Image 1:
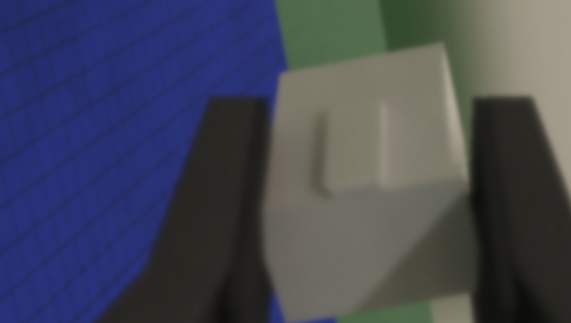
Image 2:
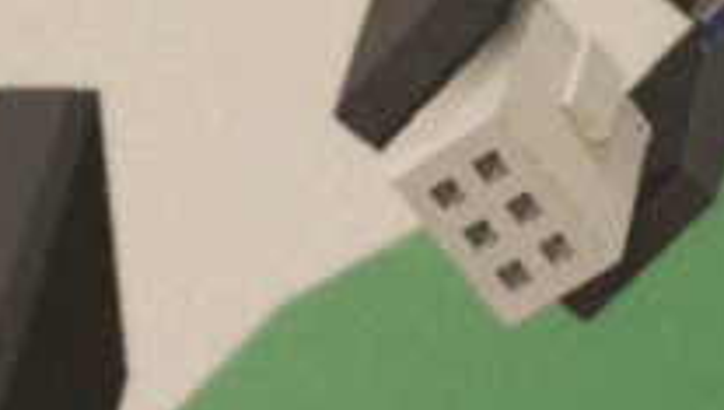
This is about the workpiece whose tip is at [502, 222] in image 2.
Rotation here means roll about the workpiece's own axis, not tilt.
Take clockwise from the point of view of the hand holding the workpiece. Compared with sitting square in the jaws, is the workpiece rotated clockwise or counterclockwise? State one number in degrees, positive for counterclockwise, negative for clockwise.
12
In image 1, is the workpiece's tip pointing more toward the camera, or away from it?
Away
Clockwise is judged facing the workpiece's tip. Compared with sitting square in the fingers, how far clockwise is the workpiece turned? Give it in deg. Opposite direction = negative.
12
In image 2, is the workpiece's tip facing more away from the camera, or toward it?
Toward
